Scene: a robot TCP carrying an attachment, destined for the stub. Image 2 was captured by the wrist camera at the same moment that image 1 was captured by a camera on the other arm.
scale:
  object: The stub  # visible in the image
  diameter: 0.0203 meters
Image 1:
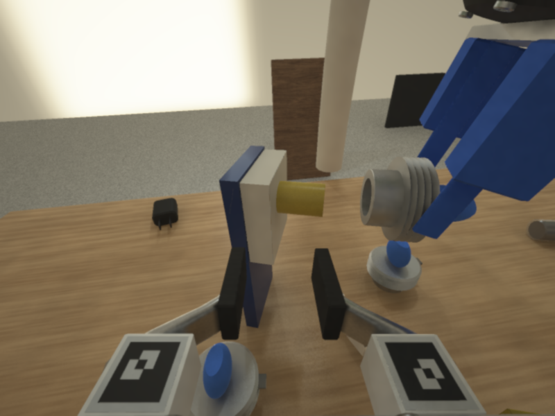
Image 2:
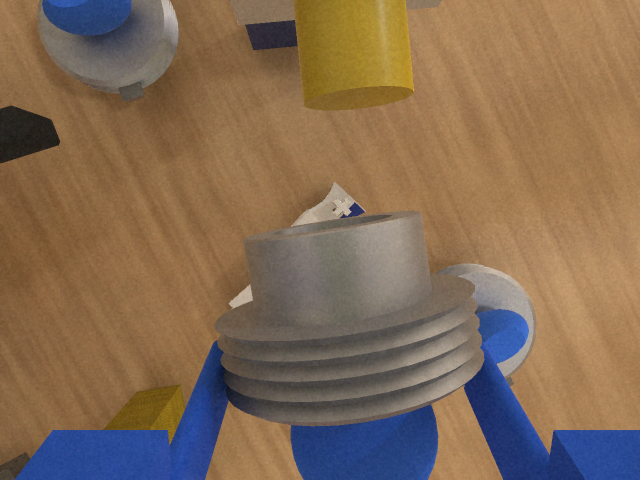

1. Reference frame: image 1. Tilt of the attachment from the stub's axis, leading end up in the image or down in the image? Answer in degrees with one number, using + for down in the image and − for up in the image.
+1
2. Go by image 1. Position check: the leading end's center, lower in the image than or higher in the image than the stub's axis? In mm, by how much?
4 mm higher
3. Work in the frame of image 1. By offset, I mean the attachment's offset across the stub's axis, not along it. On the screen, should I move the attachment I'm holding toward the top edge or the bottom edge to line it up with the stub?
bottom
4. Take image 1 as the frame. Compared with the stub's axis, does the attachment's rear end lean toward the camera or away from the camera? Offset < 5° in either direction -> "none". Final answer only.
none
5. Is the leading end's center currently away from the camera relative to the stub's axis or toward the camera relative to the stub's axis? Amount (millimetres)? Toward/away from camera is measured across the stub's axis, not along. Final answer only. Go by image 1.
11 mm toward
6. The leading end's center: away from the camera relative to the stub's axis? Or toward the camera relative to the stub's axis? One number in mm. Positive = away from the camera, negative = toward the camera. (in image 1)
-11
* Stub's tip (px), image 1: x=324, y=200
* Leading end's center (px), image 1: x=366, y=197
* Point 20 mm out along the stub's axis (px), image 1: x=358, y=203
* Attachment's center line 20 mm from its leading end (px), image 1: x=405, y=199
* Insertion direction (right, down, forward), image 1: [-0.98, -0.09, 0.19]
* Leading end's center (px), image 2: x=331, y=224
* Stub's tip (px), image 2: x=358, y=99
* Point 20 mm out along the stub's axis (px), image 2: x=369, y=207
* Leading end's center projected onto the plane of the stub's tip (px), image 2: x=318, y=93
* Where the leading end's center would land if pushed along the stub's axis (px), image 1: x=324, y=194
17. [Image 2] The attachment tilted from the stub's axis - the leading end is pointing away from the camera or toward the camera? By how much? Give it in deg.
1° toward
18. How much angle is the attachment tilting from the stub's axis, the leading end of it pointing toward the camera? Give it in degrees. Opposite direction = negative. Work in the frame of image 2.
+1
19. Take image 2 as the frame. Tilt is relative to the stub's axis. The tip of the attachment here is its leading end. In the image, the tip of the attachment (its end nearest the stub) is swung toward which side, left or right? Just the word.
left
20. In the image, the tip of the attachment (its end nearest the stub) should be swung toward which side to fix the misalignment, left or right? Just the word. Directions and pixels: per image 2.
right
